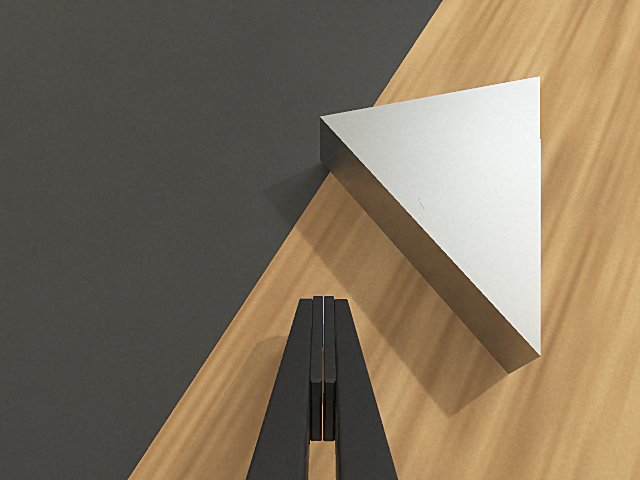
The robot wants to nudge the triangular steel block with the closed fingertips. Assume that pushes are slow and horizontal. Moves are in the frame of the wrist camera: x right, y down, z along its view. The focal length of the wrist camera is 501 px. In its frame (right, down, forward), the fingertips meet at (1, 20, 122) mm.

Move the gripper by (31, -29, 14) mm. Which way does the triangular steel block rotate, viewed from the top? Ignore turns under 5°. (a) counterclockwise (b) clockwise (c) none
c

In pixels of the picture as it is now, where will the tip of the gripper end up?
(436, 206)
